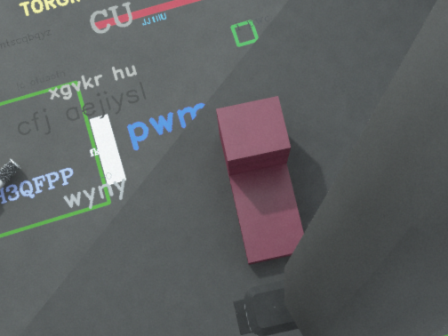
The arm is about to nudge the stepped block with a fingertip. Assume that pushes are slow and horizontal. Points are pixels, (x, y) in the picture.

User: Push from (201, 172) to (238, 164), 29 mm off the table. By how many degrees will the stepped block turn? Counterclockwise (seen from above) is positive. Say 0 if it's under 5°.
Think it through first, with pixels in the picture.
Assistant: In the picture, it goes mostly right.
The center of mass is at (257, 162).
The push's line passes through the center of mass.
Pushing right, through the center of mass, slides it with almost no turn.
Answer: 0
